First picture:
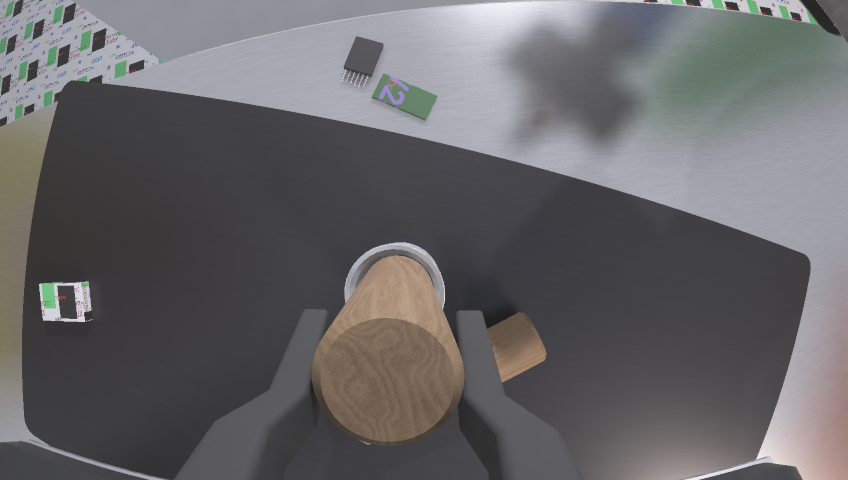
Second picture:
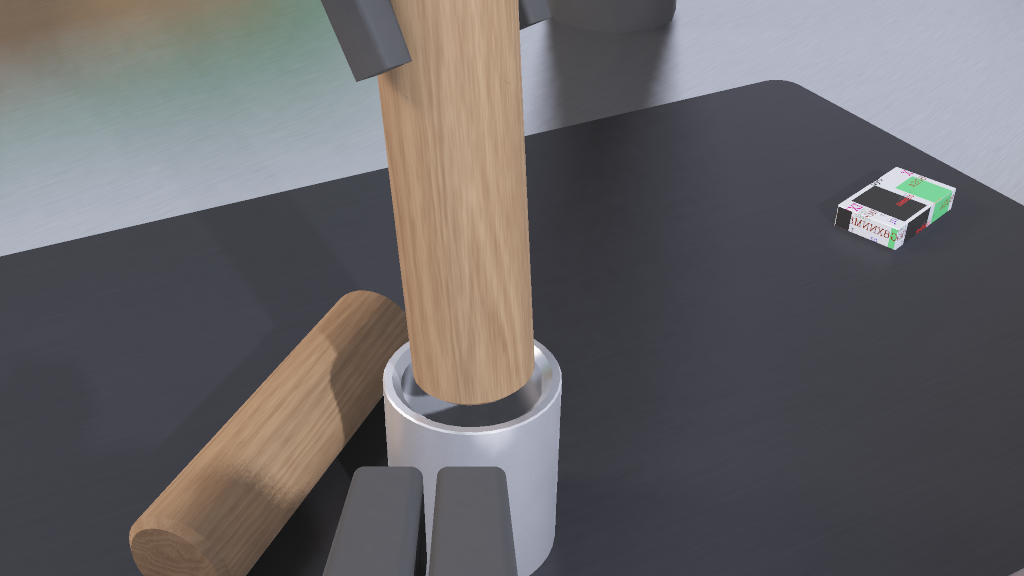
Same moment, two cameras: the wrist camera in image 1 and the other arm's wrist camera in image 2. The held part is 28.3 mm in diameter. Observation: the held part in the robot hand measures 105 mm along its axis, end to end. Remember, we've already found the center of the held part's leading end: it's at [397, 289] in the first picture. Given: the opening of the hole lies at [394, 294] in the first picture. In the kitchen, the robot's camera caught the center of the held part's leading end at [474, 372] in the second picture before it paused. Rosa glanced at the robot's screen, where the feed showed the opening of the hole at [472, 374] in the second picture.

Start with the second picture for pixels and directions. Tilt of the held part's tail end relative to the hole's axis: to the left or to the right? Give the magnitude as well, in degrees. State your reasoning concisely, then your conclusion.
Leading end at [474, 372]
50 mm back along its center line: [458, 180]
If it were straight, that would be at [472, 181]
The difference has a component of 14.2 px to the left
At about 4.82 px/mm, that's 14.2 / 4.82 = 2.9 mm
Its tail end leans asin(2.9 / 50) = 3° that way, so its leading end points to the right
Answer: left, 3°
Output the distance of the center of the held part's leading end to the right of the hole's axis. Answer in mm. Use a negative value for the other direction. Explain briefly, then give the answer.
Leading end at [474, 372], hole at [472, 374]
Gap along the axis ≈ 2.9 mm
Pushed straight in, it lands at [474, 382]
Its miss has a component of 1.8 px to the right
Scale that way ≈ 4.27 px/mm
Offset = 1.8 / 4.27 = 0.4 mm
Answer: 0.4
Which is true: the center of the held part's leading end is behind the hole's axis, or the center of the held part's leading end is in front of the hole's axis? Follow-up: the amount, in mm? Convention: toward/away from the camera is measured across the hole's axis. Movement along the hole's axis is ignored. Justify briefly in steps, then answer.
Leading end at [474, 372], hole at [472, 374]
Gap along the axis ≈ 2.9 mm
Pushed straight in, it lands at [474, 382]
Its miss has a component of 7.4 px toward the viewer
Scale that way ≈ 2.64 px/mm
Offset = 7.4 / 2.64 = 2.8 mm
Answer: in front, 2.8 mm
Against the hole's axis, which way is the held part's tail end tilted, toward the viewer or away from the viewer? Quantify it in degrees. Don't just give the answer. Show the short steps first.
If it were straight, the held part would be seen about 52° from end-on
It's seen about 53° from end-on
Its tail end leans 53 - 52 = 1° away from the viewer, so its leading end points toward the viewer
Answer: away, 1°
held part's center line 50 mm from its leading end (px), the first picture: [394, 316]
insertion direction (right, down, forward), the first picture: [0.00, -0.01, 1.00]
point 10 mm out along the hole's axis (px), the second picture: [472, 340]
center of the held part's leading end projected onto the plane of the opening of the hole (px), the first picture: [397, 288]
